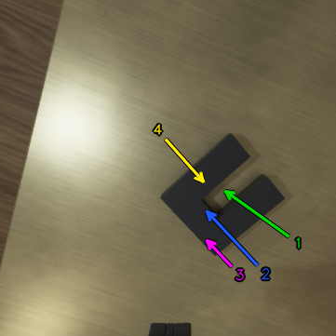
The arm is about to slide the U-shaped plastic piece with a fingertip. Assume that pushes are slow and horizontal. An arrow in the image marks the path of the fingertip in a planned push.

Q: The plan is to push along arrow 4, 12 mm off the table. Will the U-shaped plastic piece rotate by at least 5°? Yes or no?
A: No
